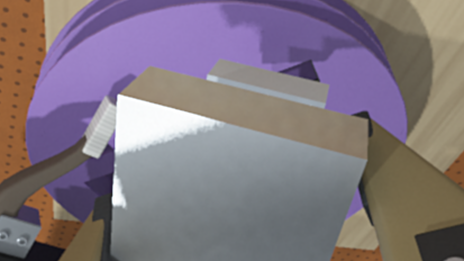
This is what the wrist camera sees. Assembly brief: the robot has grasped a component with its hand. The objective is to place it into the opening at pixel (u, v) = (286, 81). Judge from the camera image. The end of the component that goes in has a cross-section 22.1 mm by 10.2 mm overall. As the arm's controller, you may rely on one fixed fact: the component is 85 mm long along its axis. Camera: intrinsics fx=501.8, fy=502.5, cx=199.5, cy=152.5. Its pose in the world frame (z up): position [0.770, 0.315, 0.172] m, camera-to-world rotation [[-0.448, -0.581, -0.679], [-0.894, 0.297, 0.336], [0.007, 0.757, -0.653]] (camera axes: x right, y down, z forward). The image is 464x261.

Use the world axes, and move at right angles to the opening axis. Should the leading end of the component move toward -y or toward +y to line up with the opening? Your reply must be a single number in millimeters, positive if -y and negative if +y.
+1.4

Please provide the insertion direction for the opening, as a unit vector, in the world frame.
[0.00, 0.00, -1.00]

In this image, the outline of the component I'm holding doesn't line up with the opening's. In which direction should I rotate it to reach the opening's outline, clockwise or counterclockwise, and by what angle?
Counterclockwise, 32°.

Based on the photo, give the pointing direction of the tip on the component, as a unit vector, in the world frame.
[-0.41, -0.12, -0.90]

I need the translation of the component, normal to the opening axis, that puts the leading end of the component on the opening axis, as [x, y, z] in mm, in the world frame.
[-12.0, -1.4, 0.0]

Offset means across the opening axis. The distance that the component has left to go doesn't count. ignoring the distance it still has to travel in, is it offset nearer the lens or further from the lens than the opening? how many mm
nearer the lens, 11.4 mm

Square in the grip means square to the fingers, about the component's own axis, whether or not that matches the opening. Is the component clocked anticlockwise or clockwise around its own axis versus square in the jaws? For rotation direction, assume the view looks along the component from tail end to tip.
Clockwise

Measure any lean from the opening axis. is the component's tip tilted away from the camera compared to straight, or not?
yes

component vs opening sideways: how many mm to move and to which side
4.0 mm, right

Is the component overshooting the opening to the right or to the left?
left
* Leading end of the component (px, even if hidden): (276, 84)
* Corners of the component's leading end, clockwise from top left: (251, 66), (307, 79), (301, 103), (247, 89)
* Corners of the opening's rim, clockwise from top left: (254, 81), (310, 61), (318, 81), (264, 100)
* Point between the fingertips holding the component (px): (225, 168)
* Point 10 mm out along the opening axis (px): (289, 98)
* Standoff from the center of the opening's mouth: 13.4 mm
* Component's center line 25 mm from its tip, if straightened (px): (284, 133)
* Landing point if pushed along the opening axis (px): (273, 62)
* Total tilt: 25°
